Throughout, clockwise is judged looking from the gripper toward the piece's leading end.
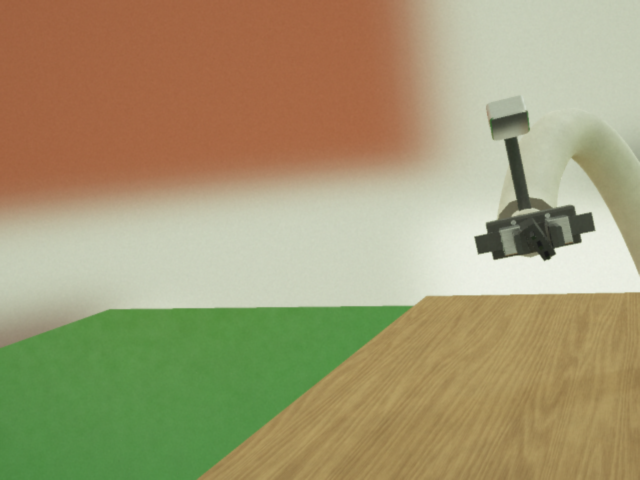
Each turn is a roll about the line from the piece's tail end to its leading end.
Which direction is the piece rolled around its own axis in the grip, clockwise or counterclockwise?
Clockwise
